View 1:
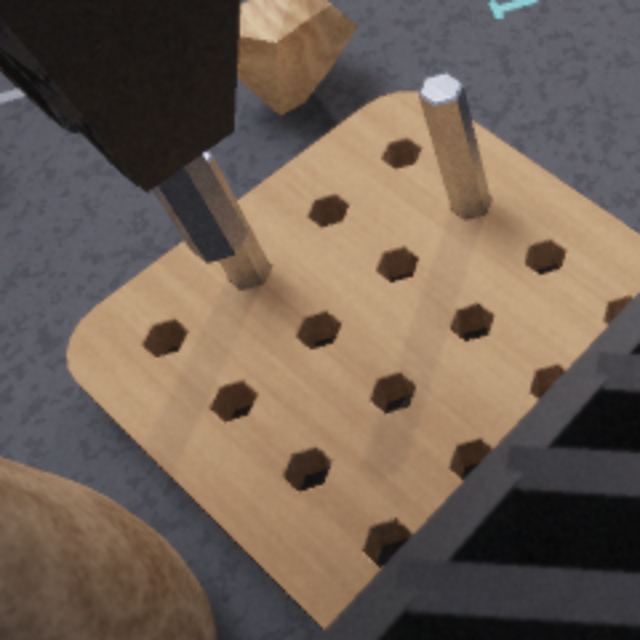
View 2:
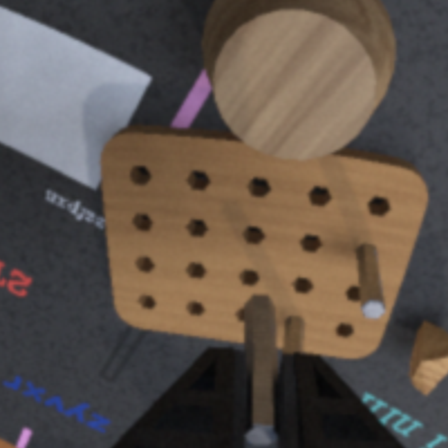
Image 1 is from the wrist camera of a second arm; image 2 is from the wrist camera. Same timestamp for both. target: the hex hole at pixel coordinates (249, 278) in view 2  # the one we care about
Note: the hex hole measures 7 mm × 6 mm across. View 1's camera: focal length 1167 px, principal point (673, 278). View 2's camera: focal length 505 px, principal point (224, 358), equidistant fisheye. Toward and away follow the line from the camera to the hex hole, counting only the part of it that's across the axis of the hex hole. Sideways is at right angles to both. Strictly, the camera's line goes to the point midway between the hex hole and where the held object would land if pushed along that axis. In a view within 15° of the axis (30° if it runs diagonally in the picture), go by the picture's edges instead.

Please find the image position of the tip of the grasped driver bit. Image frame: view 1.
(221, 244)
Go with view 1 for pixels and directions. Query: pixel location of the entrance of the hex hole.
(472, 322)
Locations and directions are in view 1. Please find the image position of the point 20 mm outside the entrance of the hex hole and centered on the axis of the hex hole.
(448, 243)
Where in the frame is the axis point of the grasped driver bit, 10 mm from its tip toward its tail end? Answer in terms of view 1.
(184, 183)
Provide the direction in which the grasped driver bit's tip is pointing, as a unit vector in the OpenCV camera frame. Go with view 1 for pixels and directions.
[0.10, 0.63, 0.77]
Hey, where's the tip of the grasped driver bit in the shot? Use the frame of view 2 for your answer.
(259, 303)
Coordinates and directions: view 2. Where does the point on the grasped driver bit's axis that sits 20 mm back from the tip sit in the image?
(260, 372)
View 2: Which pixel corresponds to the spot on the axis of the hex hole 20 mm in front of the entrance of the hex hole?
(241, 320)
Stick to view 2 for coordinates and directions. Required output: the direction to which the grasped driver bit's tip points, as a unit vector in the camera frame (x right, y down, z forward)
[0.04, -0.73, 0.68]
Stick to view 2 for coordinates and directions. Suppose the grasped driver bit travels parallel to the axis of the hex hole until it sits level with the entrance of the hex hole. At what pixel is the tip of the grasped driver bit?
(274, 209)
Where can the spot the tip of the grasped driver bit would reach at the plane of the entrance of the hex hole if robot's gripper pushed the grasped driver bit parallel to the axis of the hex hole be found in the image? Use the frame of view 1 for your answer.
(320, 417)
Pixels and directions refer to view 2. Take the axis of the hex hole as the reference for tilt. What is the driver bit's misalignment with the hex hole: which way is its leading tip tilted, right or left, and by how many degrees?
Left, 6 degrees
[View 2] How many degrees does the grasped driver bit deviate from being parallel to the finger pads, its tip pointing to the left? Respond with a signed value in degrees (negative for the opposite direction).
0
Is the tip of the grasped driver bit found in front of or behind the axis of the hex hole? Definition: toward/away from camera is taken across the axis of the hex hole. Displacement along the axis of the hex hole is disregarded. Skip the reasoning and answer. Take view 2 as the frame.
In front
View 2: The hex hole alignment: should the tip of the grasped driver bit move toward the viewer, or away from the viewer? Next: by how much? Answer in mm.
26 mm away
